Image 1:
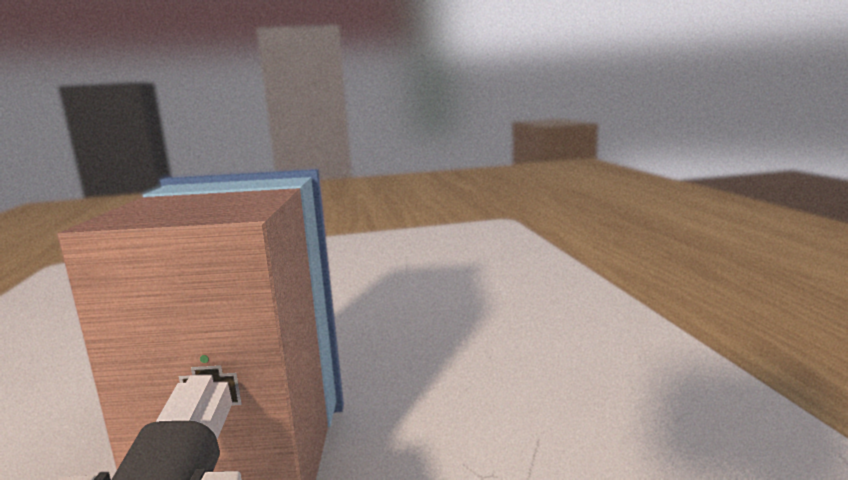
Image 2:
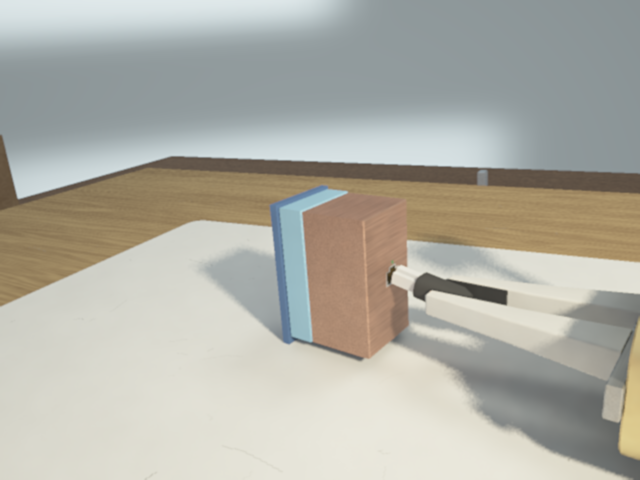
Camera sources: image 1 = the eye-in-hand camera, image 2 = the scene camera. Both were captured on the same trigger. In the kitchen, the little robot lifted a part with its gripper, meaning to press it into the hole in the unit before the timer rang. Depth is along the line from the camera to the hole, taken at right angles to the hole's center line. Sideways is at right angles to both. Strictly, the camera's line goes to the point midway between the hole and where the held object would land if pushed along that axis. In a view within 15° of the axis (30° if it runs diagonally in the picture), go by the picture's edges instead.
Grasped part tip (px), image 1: (205, 392)
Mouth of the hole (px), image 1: (210, 390)
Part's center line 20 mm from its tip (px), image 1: (171, 462)
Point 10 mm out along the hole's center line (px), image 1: (194, 414)
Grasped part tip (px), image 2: (397, 274)
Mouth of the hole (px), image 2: (392, 275)
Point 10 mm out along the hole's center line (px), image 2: (407, 279)
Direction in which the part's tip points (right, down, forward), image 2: [-0.78, -0.32, 0.53]
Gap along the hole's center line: 3 mm
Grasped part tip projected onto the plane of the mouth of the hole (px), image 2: (392, 273)
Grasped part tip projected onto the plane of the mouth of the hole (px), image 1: (210, 386)
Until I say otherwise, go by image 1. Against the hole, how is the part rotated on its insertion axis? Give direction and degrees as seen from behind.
Clockwise 2°
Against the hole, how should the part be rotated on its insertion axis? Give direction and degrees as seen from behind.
Anticlockwise 2°
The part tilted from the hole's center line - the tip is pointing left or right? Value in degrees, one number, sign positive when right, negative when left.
-5
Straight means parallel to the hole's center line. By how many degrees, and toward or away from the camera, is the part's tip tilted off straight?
9 degrees, toward the camera.
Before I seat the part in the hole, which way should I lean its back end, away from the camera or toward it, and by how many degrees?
Toward the camera, by 9 degrees.
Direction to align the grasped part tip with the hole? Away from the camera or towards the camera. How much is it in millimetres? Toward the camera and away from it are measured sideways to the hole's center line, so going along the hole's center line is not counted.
Away, 1 mm
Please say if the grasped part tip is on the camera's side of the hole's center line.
Yes
